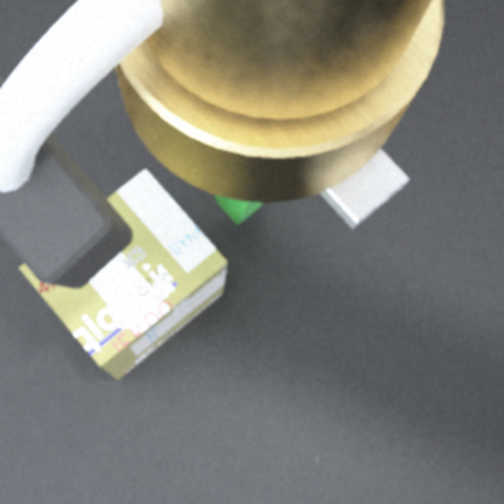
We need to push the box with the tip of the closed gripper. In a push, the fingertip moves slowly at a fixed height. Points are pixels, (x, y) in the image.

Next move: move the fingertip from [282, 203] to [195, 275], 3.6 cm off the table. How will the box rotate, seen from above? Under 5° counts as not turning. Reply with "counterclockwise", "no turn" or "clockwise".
clockwise
